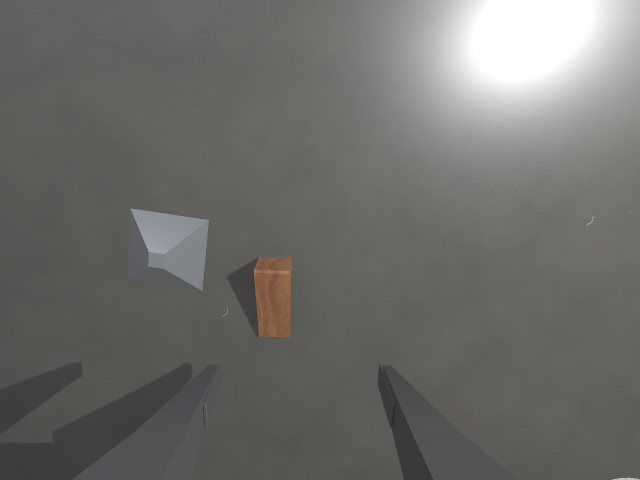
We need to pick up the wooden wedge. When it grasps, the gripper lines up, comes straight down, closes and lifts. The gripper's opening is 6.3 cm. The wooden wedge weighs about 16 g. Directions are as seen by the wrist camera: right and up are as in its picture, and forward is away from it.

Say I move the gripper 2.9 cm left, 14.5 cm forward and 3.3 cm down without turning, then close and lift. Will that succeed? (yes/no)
no

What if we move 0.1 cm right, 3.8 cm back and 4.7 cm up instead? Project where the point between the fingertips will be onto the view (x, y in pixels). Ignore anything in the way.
(296, 263)
